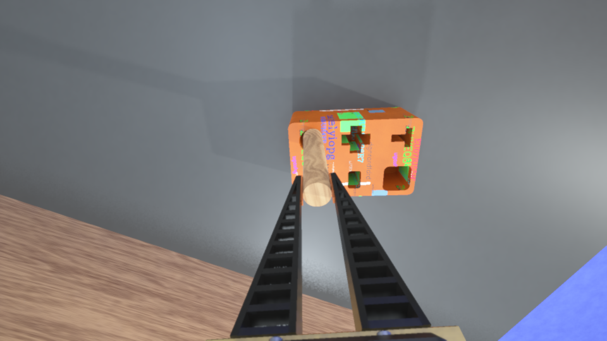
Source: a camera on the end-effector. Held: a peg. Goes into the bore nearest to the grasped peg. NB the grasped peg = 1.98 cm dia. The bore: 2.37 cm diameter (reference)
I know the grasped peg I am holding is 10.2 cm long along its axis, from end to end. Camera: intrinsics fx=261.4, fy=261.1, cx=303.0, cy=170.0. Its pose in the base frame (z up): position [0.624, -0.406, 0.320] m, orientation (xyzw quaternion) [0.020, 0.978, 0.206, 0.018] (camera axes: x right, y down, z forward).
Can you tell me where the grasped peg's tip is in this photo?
[312, 137]

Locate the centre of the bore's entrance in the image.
[311, 141]

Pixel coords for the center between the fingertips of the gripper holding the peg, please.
[315, 176]

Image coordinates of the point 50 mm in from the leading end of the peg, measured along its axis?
[314, 160]

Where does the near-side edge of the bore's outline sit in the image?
[310, 130]

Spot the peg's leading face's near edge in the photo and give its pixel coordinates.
[312, 128]

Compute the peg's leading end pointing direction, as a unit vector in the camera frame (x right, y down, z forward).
[0.00, -0.49, 0.87]

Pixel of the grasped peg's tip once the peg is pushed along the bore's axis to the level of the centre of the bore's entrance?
[312, 137]

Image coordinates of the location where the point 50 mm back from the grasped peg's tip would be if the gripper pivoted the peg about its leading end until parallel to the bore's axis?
[313, 154]

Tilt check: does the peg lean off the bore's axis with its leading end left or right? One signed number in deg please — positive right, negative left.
-1.4

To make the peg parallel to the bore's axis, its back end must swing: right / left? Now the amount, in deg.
left, 1.4°

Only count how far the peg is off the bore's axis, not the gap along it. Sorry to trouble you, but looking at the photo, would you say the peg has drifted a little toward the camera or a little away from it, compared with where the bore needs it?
toward

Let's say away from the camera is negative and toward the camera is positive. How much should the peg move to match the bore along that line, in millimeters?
-4.1 mm

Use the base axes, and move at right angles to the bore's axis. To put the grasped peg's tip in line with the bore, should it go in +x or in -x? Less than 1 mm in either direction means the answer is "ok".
+x

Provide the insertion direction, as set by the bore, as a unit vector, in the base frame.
[0.00, 0.00, -1.00]

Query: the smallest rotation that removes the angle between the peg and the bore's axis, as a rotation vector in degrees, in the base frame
[6, 1, 0]

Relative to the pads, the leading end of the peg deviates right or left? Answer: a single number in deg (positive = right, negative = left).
+0.2

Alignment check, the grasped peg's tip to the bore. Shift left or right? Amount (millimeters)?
left, 1.9 mm

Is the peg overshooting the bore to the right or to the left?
right

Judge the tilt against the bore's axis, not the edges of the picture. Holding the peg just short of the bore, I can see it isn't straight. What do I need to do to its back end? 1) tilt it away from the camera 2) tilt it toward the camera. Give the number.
2

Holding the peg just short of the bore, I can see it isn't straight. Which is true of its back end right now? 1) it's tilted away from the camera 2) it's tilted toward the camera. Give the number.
1
